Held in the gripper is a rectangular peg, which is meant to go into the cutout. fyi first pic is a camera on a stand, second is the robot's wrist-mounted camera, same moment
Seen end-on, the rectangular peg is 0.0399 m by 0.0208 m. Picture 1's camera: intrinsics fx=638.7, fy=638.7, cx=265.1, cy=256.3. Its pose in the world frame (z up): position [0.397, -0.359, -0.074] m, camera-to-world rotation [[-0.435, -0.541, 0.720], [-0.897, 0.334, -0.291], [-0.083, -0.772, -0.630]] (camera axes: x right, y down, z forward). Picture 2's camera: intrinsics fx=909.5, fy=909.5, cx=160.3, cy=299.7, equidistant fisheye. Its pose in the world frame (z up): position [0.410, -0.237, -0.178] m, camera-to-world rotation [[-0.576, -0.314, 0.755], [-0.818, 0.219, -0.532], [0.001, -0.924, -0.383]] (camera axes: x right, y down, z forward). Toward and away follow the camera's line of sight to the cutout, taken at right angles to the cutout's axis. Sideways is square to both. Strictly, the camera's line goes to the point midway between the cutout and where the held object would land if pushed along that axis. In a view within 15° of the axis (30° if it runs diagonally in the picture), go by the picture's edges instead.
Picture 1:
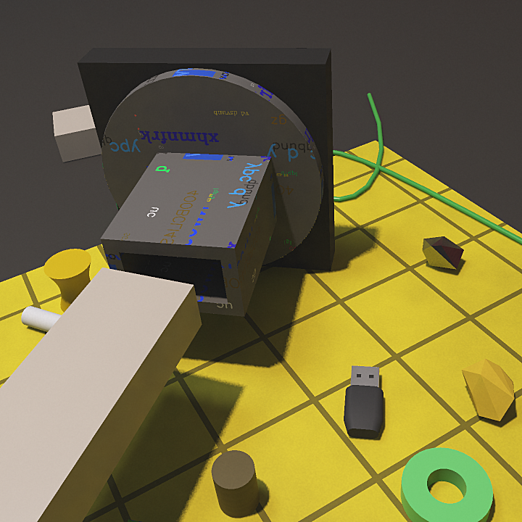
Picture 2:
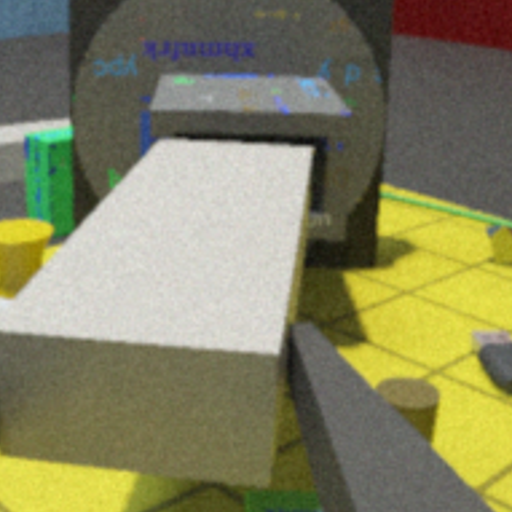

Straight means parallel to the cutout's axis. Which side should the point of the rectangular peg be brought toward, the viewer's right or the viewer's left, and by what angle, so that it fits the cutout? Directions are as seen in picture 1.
The viewer's left, 7°
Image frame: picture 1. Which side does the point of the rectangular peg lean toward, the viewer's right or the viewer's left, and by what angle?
The viewer's right, 7°
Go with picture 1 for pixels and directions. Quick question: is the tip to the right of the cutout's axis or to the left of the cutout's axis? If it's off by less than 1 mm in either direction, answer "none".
Left
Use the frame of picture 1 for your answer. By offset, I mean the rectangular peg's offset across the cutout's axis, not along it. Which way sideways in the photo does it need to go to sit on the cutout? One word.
right
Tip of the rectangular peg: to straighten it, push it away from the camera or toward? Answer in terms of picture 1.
Away
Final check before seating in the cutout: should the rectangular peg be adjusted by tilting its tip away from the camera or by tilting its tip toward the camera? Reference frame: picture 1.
It should be adjusted by tilting its tip 4° away from the camera.
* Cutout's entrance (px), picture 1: (173, 278)
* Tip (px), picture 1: (152, 295)
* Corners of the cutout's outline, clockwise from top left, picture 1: (118, 252), (220, 260), (227, 304), (131, 295)
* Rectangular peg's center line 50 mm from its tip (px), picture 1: (82, 393)
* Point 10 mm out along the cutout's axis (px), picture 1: (165, 295)
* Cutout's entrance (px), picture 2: (250, 175)
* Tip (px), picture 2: (234, 182)
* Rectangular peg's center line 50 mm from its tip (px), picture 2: (207, 240)
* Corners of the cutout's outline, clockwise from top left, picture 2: (173, 132), (328, 136), (323, 217), (173, 214)
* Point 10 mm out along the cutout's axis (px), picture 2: (251, 184)
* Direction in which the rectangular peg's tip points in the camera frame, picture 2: [0.19, -0.37, 0.91]
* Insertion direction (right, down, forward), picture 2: [0.05, -0.38, 0.92]
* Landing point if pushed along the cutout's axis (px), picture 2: (233, 170)
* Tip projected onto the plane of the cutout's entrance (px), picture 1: (162, 275)
